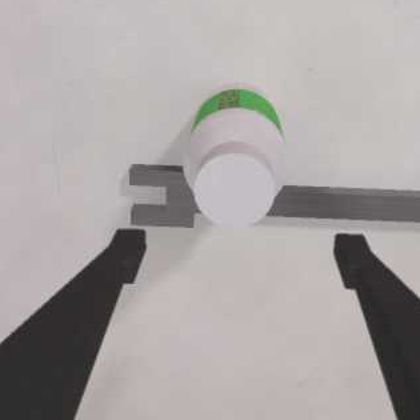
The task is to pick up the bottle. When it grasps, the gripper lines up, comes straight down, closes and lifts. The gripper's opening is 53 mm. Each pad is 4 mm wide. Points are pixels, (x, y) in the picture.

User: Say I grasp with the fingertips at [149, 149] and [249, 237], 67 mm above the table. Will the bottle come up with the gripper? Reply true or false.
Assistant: false
